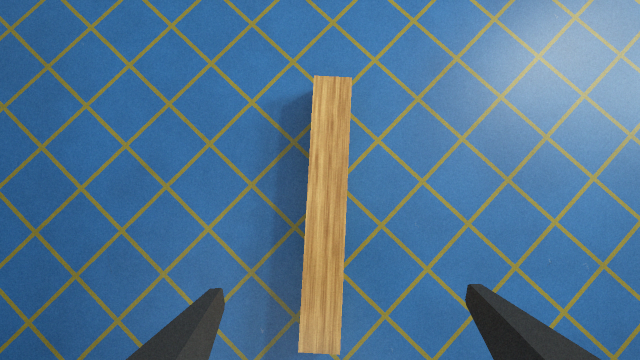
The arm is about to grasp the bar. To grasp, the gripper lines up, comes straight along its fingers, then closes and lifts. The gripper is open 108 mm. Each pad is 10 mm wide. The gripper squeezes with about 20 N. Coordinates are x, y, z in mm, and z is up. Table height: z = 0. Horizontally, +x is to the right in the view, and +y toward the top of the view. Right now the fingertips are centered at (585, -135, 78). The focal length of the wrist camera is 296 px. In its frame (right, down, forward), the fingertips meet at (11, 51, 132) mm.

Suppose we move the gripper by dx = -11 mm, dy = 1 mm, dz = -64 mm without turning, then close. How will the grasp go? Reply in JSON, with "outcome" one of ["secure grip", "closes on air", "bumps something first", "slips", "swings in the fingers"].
{"outcome": "secure grip"}
